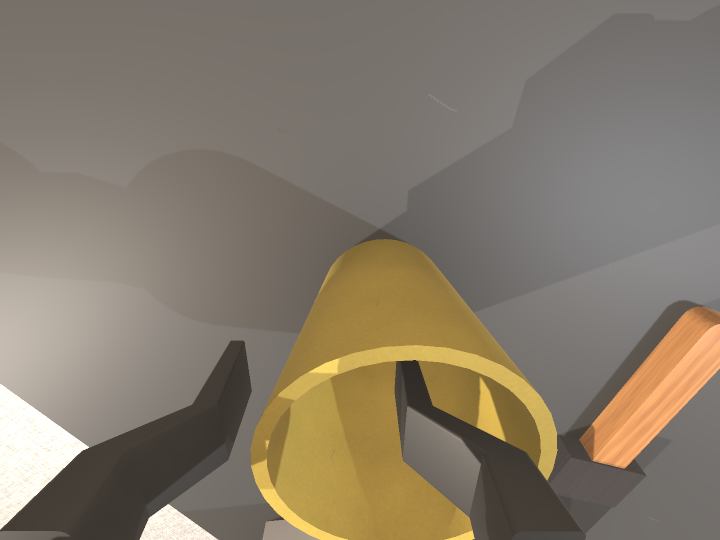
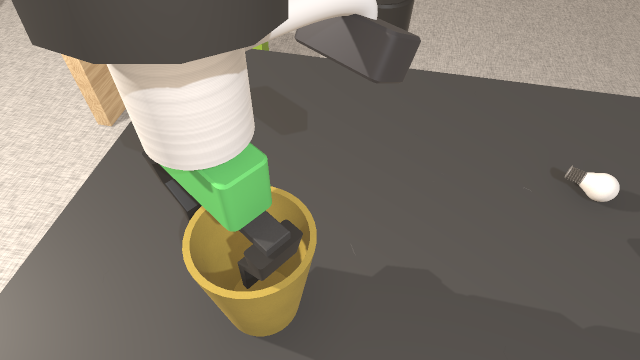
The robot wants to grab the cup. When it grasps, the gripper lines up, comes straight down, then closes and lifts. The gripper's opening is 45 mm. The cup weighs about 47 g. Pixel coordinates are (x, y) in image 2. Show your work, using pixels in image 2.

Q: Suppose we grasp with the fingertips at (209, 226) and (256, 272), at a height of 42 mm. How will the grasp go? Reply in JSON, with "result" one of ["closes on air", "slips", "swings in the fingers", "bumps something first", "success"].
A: Way in: clear.
The fingers overlap it by 35 mm from their tips.
Width at the pads: 9 mm
Once gripped, the pads press on it about 10° from head-on.
Weight: about 47 g
Center of mass: (258, 273), 29 mm horizontally from the middle of where it's gripped
The pads can hold that.
Answer: {"result": "success"}
